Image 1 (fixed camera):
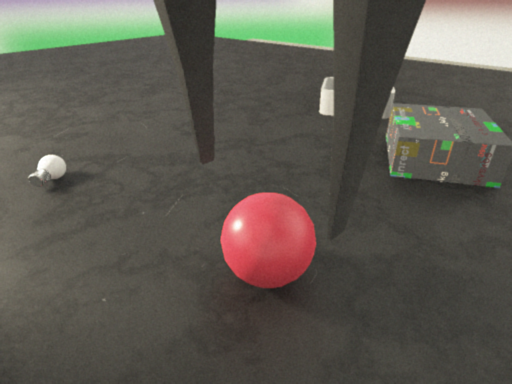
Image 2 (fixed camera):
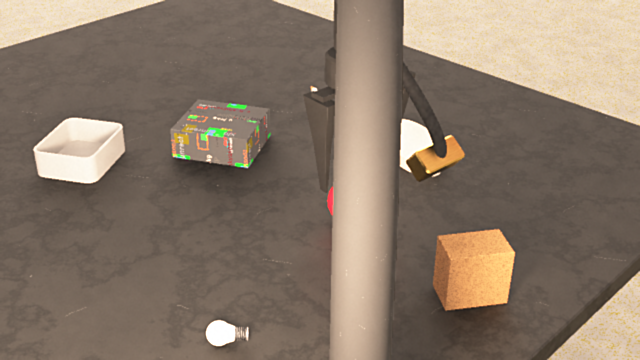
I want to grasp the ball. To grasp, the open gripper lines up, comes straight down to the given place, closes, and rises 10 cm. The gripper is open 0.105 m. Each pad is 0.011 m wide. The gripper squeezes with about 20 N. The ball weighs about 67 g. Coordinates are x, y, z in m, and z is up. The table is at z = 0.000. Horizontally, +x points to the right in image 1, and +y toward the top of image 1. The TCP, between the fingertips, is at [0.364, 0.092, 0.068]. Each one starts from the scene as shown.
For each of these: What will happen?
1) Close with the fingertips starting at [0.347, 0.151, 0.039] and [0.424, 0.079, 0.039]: It slips out as the fingers close.
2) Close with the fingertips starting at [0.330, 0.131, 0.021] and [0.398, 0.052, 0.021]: It's held firmly, and lifts cleanly.
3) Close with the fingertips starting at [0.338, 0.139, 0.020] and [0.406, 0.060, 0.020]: It's held firmly, and lifts cleanly.
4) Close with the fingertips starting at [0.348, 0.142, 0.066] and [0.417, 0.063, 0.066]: The fingers miss it, and close on air.
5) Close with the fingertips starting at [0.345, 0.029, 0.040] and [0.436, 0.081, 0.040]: The fingers miss it, and close on air.
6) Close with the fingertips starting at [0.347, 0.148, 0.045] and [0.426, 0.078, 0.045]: It slips out as the fingers close.
